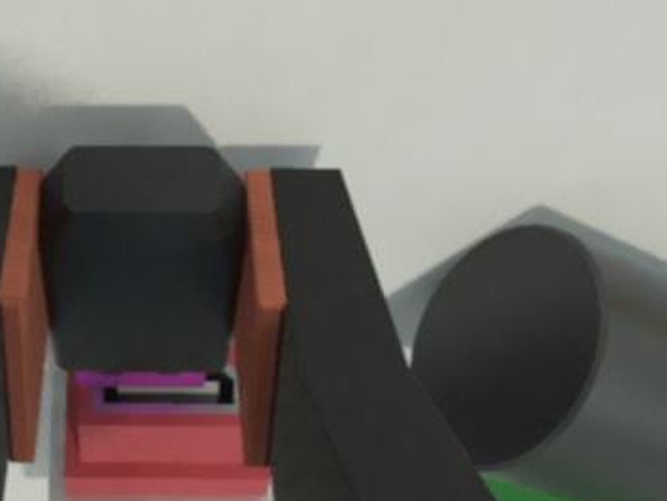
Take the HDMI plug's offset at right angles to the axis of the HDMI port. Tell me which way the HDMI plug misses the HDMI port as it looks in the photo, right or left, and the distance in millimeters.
Left, 3.1 millimeters

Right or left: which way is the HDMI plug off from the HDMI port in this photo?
It's off to the left.

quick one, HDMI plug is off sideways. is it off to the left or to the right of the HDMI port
to the left

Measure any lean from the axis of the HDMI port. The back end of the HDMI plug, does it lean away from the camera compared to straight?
No

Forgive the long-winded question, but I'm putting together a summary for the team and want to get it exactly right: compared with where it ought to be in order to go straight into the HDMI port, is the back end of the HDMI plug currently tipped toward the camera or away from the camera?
Toward

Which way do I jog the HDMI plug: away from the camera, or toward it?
toward
